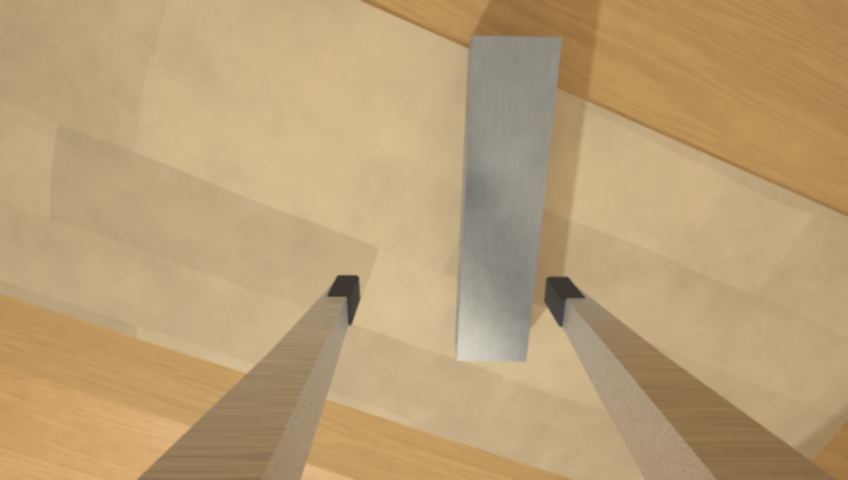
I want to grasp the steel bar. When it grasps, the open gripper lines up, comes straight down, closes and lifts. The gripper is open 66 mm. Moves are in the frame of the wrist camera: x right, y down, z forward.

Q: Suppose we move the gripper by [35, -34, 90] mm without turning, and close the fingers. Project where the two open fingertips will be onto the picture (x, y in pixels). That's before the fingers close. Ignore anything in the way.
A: [445, 210] and [559, 211]

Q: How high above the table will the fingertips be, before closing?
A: 13 mm

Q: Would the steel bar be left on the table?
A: No.
